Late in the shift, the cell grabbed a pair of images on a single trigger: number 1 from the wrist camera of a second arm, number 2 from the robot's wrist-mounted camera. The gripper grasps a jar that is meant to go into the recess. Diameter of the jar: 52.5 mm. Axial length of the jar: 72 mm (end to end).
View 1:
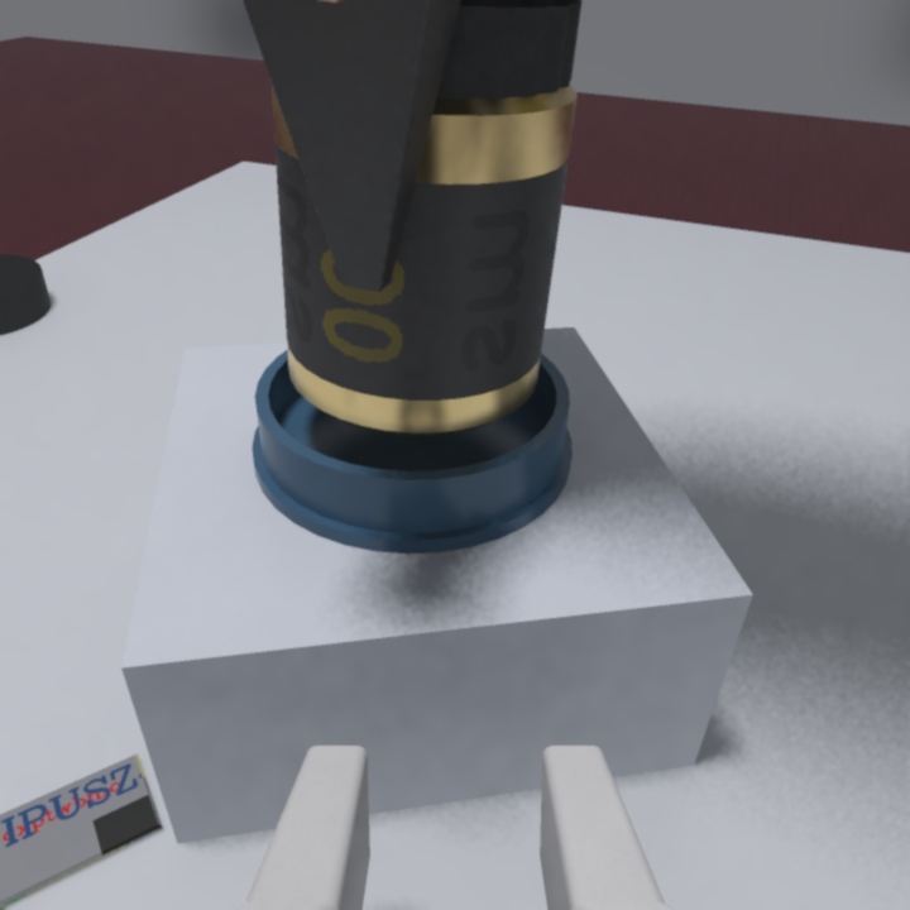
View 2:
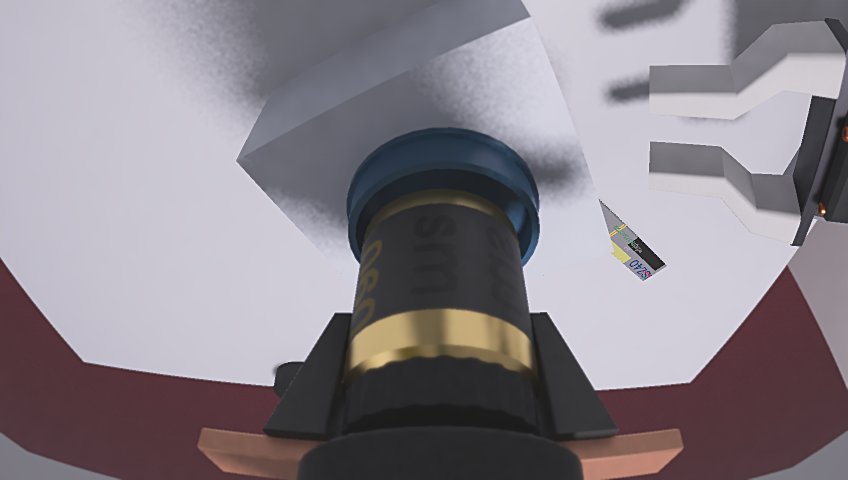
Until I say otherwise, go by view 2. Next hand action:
It's lined up and straight, so guide it straight in.
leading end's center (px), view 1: (414, 373)
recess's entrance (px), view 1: (414, 386)
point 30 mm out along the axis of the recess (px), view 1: (414, 251)
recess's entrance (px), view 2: (444, 239)
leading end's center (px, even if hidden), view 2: (440, 245)
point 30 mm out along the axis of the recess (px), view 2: (446, 310)
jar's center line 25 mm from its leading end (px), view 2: (441, 302)
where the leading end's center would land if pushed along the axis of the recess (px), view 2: (440, 240)
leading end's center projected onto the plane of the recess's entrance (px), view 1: (413, 383)
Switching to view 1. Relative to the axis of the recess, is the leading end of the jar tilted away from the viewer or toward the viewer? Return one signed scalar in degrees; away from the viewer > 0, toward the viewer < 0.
-1
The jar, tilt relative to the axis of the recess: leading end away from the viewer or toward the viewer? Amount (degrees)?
1 degree toward
